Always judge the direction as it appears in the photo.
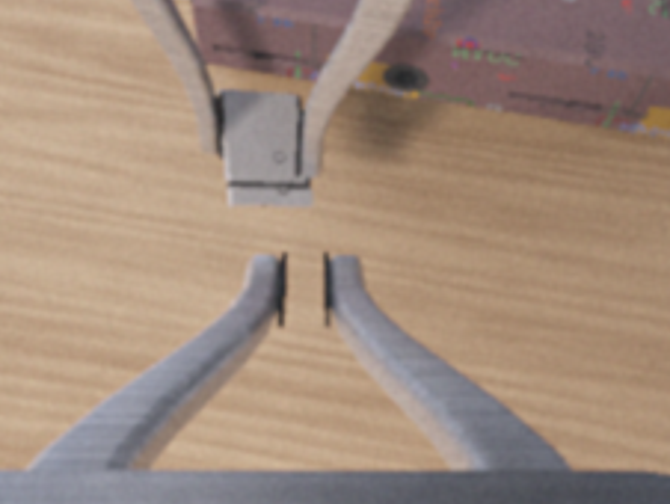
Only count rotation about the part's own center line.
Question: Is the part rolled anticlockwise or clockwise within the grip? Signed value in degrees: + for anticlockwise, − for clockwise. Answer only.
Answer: -30
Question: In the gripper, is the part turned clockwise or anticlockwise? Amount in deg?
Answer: 30° clockwise
